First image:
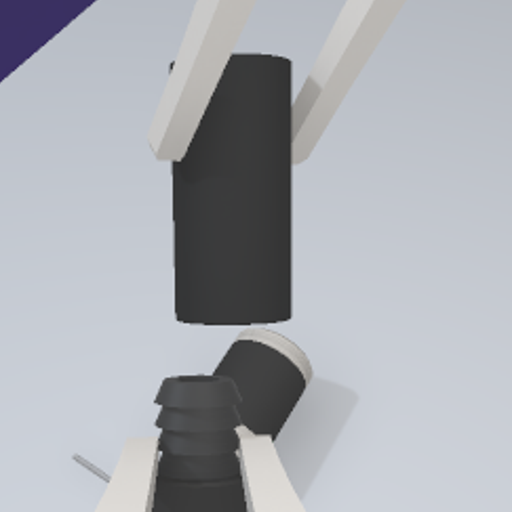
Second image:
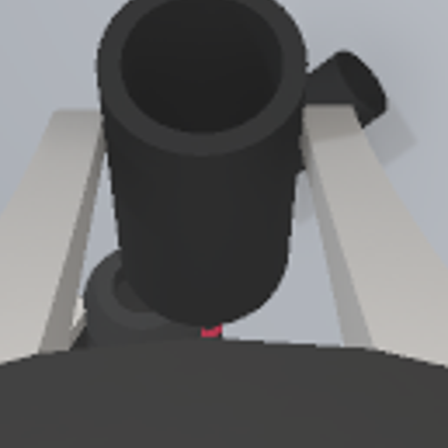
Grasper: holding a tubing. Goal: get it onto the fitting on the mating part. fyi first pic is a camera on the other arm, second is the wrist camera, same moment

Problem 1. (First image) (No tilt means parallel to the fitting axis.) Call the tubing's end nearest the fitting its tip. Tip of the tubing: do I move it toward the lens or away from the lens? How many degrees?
Toward the lens, 2°
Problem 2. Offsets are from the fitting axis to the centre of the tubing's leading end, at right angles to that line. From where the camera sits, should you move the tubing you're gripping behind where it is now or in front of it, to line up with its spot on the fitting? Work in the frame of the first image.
In front
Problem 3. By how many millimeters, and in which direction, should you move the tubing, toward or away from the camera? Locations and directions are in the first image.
5 mm toward the camera
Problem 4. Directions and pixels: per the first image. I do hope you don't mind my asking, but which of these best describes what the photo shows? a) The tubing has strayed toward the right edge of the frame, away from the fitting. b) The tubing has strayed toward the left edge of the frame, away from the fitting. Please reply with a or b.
a
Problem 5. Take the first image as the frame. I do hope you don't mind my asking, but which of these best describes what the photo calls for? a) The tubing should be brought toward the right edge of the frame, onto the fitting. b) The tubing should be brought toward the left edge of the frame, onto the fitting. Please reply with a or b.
b
